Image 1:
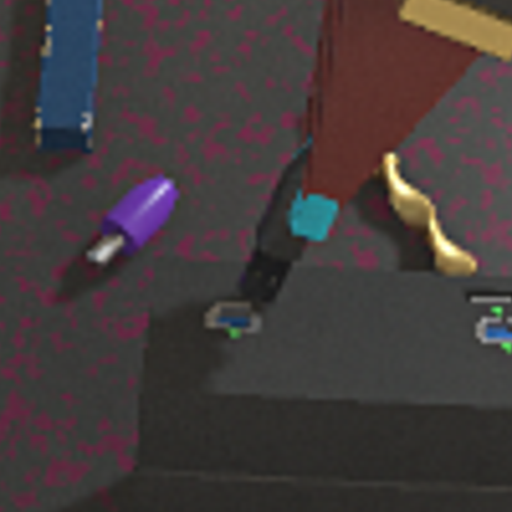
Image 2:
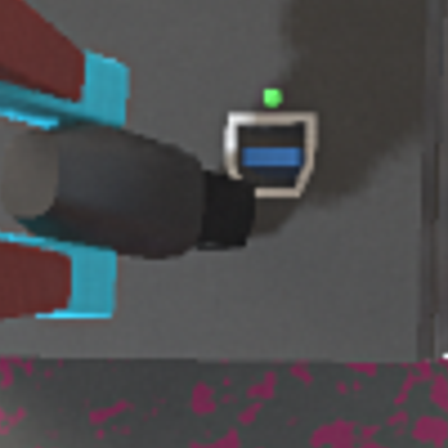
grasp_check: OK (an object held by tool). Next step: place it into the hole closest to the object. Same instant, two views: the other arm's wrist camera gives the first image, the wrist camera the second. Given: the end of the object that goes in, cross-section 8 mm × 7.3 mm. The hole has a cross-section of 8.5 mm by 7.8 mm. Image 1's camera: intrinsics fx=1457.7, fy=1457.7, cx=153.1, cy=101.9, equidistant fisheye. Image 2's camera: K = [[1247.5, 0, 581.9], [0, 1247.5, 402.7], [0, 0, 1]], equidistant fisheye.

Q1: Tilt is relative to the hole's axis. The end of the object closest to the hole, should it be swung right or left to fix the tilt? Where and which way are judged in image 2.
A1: It should be swung left.
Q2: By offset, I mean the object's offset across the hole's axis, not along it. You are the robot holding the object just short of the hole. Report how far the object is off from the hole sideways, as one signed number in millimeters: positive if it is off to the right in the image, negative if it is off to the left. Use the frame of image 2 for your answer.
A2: -4.6 mm
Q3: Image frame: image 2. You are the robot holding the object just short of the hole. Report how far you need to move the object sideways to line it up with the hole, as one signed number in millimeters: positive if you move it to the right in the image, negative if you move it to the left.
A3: +4.6 mm
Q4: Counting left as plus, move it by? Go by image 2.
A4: -4.6 mm
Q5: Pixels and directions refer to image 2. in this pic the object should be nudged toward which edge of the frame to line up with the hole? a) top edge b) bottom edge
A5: a
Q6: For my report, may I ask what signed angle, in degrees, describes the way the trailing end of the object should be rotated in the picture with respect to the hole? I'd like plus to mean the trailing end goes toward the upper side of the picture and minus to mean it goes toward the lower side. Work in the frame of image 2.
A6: -3.1°
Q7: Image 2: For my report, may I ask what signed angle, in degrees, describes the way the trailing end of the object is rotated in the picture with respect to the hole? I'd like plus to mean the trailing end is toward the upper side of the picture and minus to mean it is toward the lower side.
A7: +3.1°
